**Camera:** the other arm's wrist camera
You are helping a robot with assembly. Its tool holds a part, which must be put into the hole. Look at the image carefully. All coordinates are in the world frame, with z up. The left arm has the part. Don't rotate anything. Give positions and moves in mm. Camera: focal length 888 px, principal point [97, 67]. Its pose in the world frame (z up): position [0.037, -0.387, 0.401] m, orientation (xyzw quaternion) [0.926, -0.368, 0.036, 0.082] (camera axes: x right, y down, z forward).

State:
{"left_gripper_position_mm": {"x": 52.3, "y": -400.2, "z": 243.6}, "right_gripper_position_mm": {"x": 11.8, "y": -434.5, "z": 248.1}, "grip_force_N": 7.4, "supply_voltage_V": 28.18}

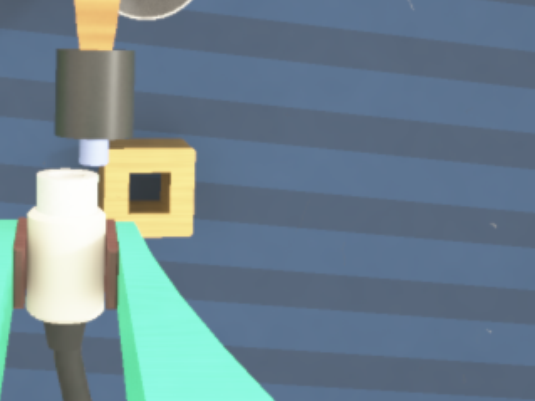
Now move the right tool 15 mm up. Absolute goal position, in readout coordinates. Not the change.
{"x": 11.8, "y": -434.5, "z": 263.1}
